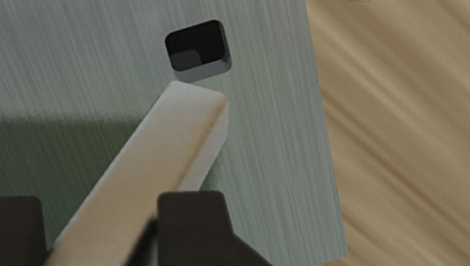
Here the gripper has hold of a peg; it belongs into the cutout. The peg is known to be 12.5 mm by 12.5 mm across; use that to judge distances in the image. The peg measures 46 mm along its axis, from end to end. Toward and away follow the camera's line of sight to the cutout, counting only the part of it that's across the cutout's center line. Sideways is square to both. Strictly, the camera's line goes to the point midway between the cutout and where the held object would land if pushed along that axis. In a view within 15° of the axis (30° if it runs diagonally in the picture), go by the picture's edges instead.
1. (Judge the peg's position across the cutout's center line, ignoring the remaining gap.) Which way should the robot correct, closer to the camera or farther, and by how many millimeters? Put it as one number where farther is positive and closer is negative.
-4 mm
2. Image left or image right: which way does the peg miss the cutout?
Image left
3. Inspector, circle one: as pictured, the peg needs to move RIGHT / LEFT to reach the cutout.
Right
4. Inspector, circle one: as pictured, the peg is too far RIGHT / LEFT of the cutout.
Left
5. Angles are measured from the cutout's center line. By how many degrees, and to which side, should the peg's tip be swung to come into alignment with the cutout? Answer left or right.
35 degrees, left
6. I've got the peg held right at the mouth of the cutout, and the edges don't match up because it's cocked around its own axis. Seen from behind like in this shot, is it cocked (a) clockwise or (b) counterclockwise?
a
